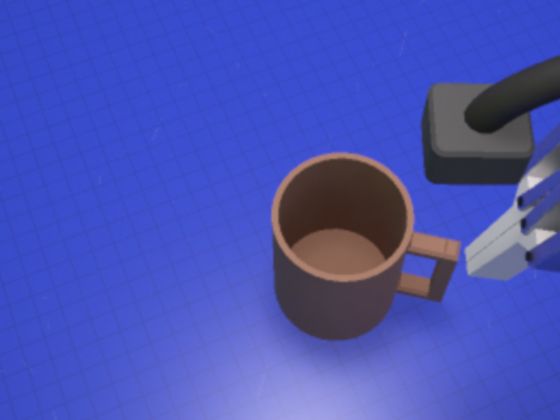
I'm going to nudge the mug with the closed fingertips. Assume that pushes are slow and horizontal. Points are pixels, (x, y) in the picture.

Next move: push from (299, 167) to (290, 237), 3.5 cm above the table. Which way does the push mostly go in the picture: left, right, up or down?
down

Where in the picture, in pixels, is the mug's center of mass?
(348, 257)

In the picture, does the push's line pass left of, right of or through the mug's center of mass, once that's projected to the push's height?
Left of it

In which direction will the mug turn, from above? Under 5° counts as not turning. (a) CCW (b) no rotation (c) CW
a
